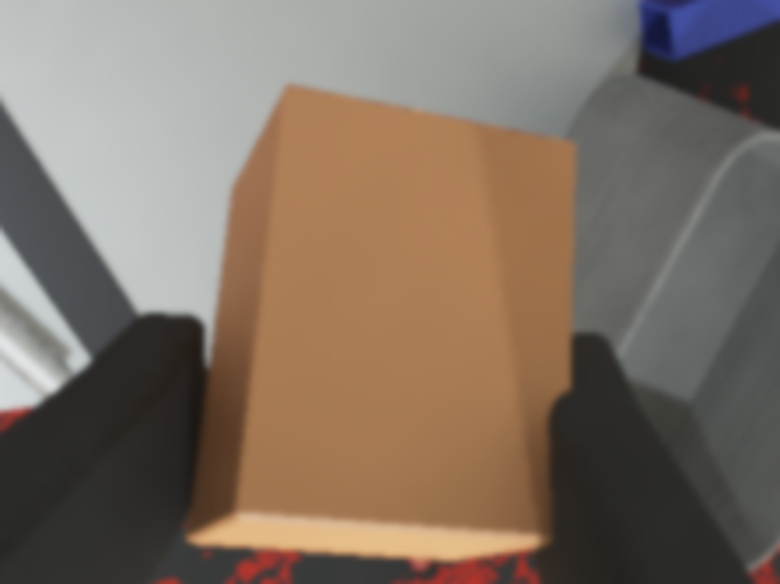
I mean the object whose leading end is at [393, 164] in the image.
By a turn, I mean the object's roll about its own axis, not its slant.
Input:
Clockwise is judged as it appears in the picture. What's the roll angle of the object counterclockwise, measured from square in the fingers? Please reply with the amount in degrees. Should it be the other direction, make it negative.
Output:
-20
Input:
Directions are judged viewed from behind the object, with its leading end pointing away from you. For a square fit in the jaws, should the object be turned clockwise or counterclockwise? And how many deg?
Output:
Counterclockwise, 20 degrees
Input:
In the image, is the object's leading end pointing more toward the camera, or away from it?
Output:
Away
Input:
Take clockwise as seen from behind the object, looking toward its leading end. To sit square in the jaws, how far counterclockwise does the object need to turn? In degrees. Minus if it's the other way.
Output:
+20
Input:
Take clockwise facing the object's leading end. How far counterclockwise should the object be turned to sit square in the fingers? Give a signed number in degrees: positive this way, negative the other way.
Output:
-20
